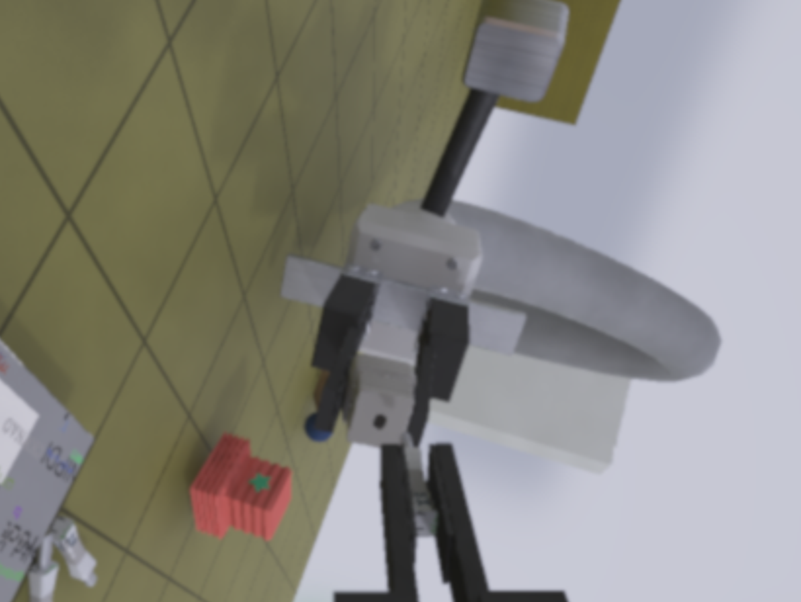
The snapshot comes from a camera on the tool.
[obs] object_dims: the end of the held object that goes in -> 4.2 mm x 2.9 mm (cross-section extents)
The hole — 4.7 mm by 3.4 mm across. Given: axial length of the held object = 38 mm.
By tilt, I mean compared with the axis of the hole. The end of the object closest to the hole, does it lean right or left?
It leans left.

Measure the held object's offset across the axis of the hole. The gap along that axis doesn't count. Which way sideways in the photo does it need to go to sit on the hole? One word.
left

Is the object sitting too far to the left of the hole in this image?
No

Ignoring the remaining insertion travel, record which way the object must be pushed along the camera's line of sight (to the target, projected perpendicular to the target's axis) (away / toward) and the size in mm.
Toward, 2 mm

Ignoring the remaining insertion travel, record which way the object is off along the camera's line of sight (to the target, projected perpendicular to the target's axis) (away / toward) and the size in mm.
Away, 2 mm

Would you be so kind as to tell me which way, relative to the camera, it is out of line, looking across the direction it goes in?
Away from the camera

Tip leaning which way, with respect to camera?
Toward the camera.
